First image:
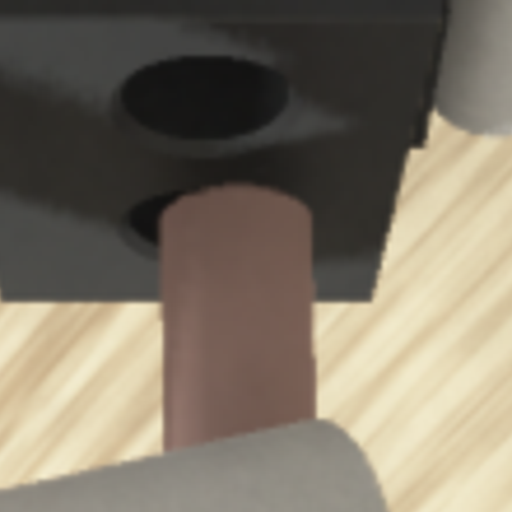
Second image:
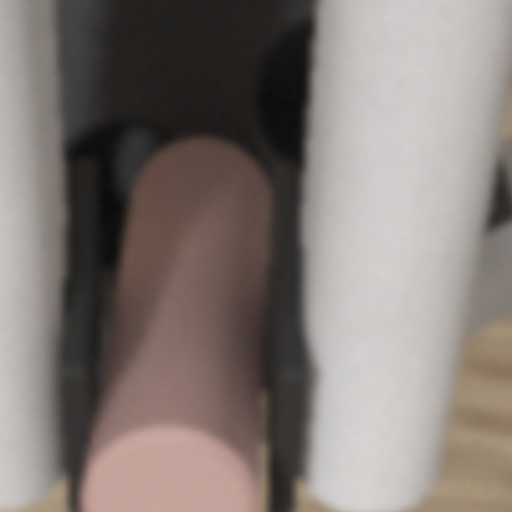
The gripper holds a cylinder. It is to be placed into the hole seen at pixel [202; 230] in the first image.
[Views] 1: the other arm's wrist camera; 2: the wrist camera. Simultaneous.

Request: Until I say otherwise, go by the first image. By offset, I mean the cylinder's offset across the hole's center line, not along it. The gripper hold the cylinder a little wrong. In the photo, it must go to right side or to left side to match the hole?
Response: Left side

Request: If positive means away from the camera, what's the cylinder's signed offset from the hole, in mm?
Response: -6.7 mm

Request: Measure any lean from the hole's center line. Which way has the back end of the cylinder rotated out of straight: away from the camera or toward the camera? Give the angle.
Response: Away from the camera, 3.6°
